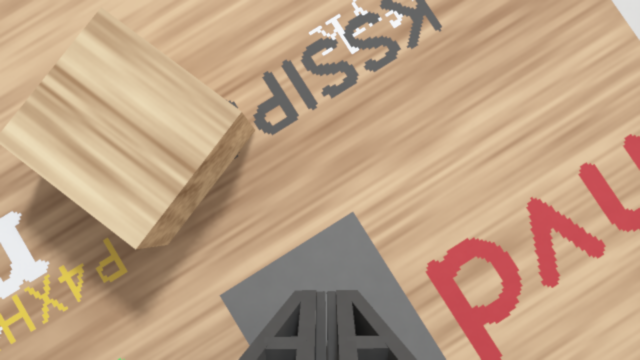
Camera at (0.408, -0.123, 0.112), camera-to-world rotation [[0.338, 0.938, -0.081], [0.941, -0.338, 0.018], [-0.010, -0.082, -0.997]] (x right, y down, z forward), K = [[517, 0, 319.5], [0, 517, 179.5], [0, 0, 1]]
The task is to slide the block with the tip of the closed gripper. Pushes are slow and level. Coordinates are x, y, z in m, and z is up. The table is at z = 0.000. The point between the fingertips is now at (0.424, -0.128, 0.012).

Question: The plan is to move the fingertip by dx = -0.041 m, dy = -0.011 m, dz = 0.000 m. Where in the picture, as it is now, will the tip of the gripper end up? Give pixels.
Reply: (200, 129)

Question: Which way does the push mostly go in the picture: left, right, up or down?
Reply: up

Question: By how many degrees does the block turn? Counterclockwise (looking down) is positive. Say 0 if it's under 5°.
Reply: 21

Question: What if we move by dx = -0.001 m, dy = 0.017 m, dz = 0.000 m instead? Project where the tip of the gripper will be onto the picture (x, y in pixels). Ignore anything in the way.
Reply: (409, 279)

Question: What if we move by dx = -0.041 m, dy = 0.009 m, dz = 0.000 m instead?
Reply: (297, 95)
